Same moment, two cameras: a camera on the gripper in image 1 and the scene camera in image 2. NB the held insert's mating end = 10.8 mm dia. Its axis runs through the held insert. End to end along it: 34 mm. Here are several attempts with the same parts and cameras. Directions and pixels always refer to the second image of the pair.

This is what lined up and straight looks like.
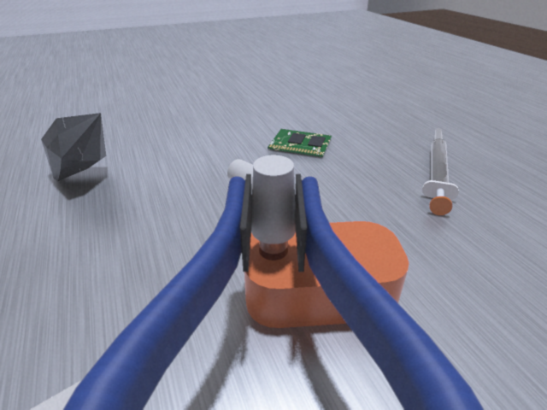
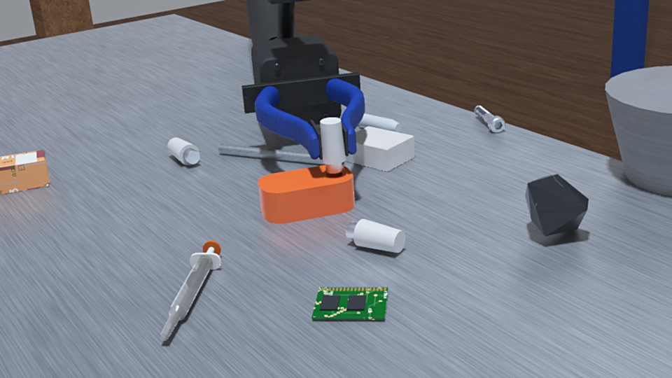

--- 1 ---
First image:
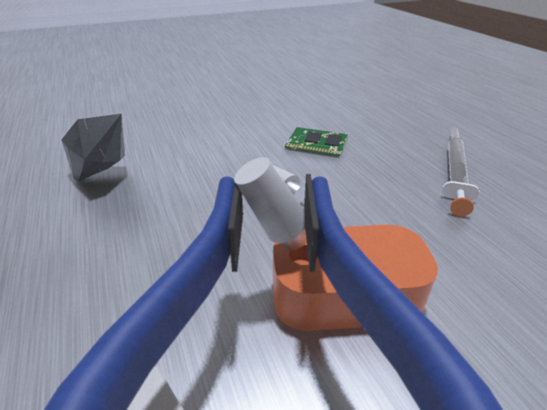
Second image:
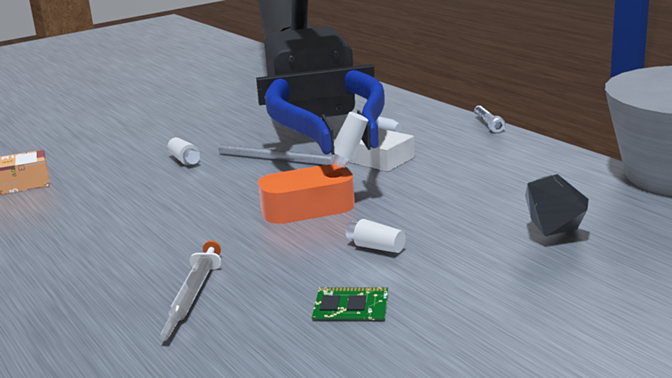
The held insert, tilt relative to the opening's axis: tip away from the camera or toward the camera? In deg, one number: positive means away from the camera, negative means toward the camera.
-6

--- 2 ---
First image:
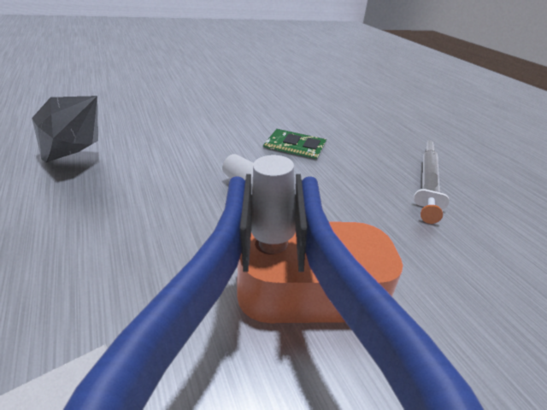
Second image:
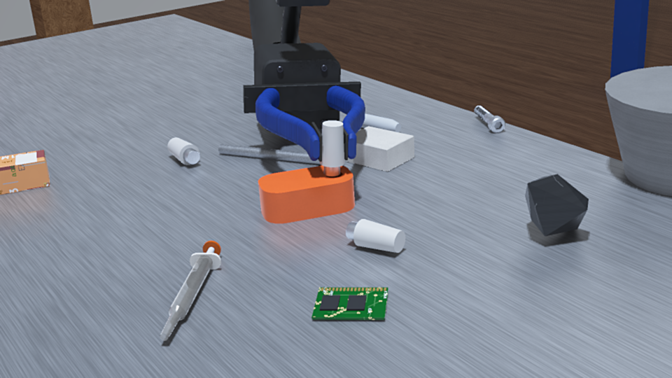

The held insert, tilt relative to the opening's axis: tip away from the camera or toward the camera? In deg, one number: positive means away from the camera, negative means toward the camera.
-2

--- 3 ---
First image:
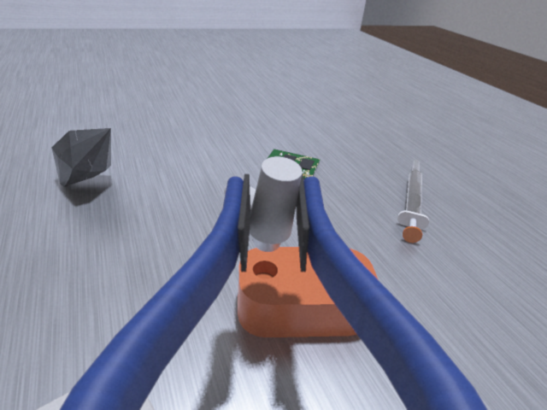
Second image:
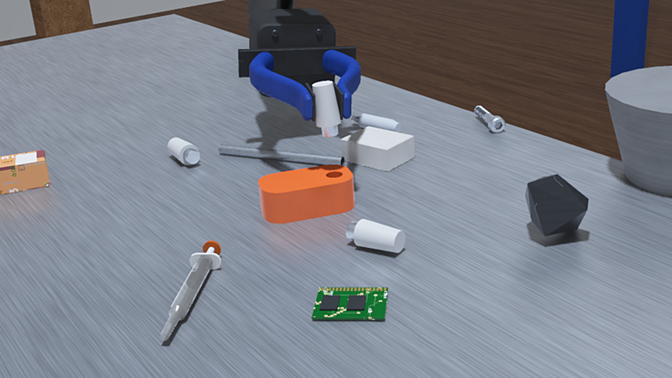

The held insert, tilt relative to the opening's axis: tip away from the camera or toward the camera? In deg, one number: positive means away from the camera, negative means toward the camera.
-4
